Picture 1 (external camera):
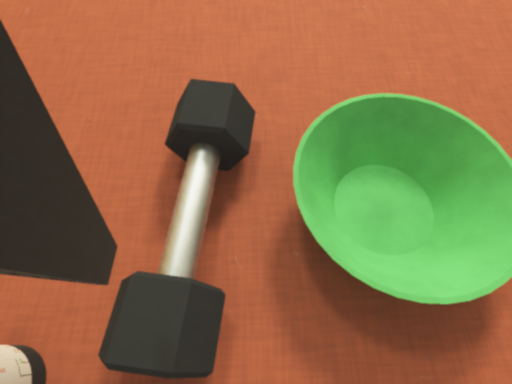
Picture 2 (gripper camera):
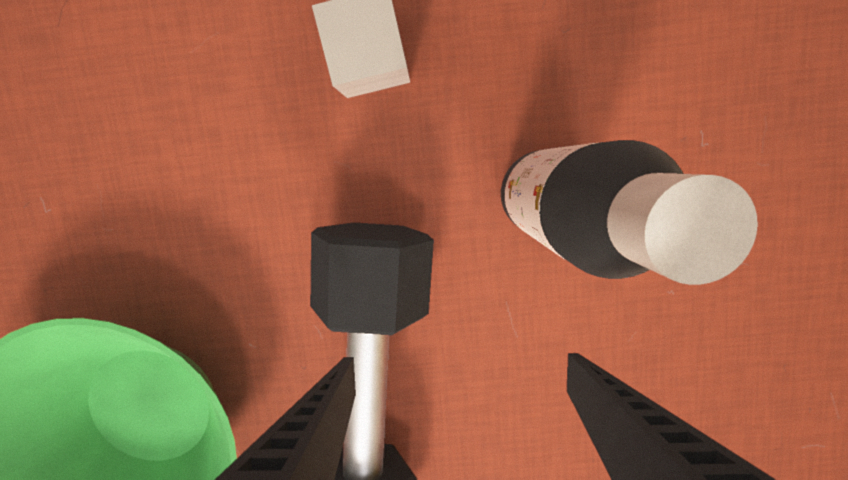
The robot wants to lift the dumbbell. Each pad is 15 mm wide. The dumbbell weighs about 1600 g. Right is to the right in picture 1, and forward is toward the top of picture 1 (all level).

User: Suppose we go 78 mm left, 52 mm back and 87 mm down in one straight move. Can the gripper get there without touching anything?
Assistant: No.
